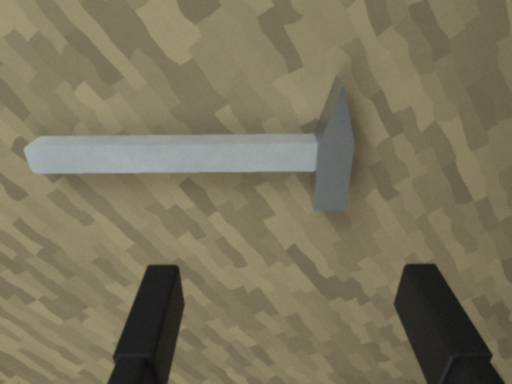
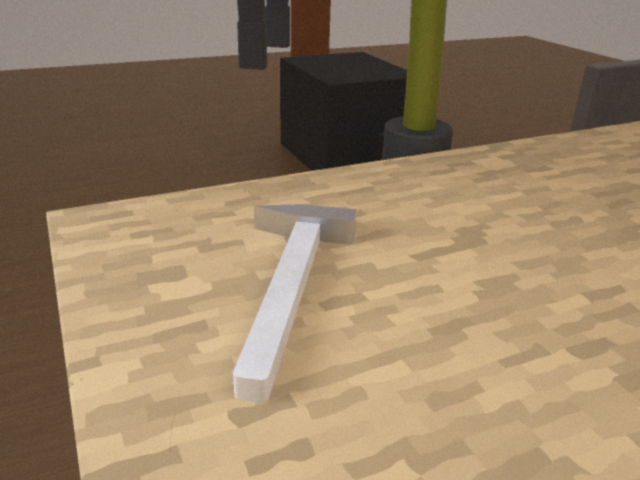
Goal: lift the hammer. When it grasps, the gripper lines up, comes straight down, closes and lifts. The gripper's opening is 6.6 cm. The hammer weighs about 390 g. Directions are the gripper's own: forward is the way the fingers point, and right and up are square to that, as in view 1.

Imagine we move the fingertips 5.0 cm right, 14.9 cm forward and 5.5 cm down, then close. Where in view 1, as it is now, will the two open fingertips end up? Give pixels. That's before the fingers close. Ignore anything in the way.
[293, 192] and [382, 192]

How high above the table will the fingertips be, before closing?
2.1 cm

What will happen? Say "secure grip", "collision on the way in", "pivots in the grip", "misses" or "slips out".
secure grip

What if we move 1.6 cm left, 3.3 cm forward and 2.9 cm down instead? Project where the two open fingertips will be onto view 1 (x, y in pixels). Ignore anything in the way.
[165, 279] and [319, 278]

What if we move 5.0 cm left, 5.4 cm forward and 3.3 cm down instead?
[106, 253] and [242, 253]

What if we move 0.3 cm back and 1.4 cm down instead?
[185, 322] and [392, 322]
